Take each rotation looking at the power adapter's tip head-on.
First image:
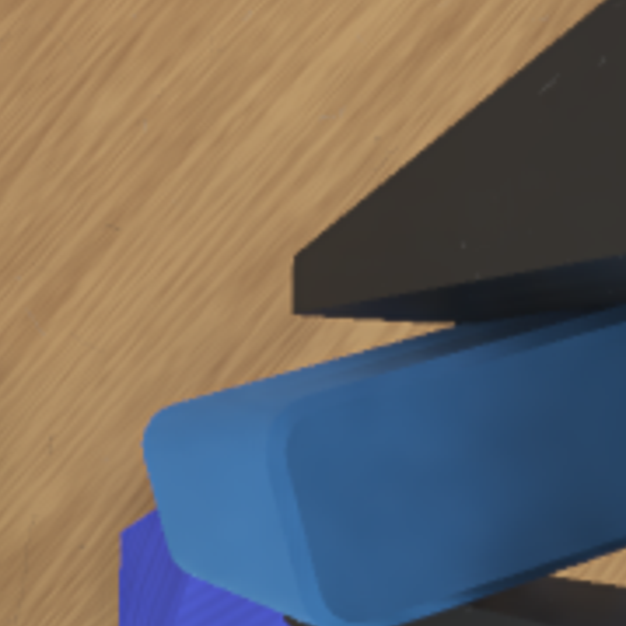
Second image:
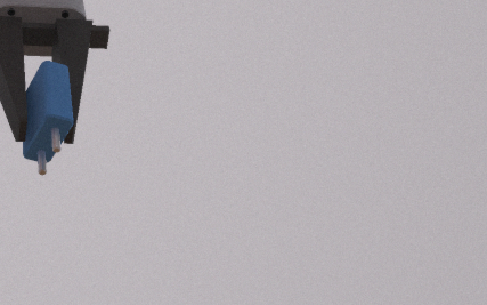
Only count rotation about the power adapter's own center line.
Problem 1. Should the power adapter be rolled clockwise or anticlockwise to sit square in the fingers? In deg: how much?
16.9 degrees anticlockwise

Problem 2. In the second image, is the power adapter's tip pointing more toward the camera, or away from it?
toward
